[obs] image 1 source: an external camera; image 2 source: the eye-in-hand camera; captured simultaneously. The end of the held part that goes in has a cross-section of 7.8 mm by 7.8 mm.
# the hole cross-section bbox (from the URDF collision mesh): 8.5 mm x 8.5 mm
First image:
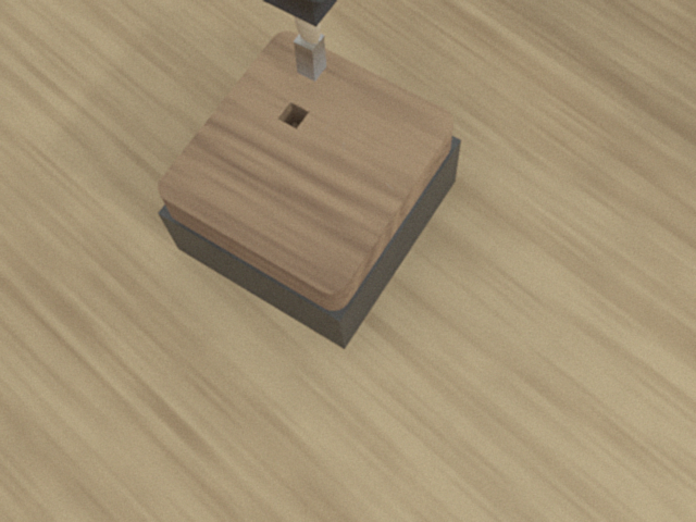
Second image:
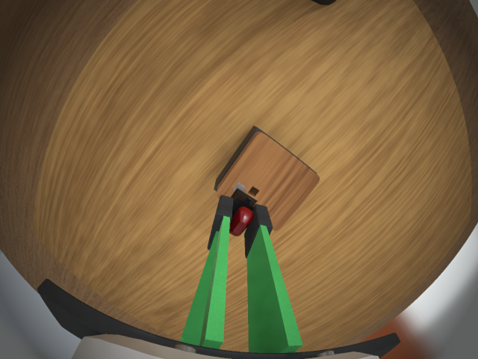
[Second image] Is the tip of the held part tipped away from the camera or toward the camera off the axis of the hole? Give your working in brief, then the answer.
Tip at (239, 187)
50 mm back along its center line: (239, 210)
If it were straight, that would be at (242, 212)
The difference has a component of 2.0 px toward the camera
At about 1.22 px/mm, that's 2.0 / 1.22 = 1.6 mm
Its back end leans asin(1.6 / 50) = 2° that way, so its tip points away from the camera
=> away

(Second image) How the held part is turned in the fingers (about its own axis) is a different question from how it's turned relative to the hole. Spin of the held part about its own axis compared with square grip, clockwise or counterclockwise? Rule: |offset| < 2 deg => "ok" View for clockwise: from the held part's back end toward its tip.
clockwise

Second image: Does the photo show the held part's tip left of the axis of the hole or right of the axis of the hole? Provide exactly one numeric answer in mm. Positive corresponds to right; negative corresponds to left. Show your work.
Tip at (239, 187), hole at (253, 191)
Gap along the axis ≈ 6.2 mm
Pushed straight in, it lands at (239, 184)
Its miss has a component of 12.9 px left
Scale that way ≈ 1.0 px/mm
Offset = 12.9 / 1.0 = 12.9 mm
=> -12.9

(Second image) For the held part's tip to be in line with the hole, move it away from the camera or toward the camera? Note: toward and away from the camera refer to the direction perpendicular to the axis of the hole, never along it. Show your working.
The second image: tip at (239, 187), hole at (253, 191)
The first image: tip at (311, 70), hole at (293, 114)
Let g be the gap along the axis, d the offset away from the second image's camera, and s the offset to the right in the second image
s ≈ -12.8 mm
In the second image it looks -8.0 mm out along the axis: 0.4 g + 0.91 d + 0.07 s = -8.0
In the first image it looks 14.6 mm out along the axis: 0.54 g - 0.04 d - 0.84 s = 14.6
Solving: g = 6.3 mm, d = -10.6 mm
=> away

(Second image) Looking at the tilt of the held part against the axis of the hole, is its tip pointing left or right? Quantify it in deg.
right, 2 deg
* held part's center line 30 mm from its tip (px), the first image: (306, 15)
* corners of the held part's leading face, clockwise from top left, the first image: (308, 58), (326, 67), (315, 82), (297, 73)
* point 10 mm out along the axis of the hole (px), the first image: (290, 99)
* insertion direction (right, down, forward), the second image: [-0.04, -0.33, 0.94]
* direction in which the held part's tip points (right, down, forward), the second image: [0.00, -0.31, 0.95]
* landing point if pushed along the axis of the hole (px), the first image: (313, 80)

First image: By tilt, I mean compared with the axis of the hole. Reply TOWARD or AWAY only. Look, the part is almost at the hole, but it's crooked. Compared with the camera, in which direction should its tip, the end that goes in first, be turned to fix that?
AWAY

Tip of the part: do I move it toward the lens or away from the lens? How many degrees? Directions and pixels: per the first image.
Away from the lens, 2°
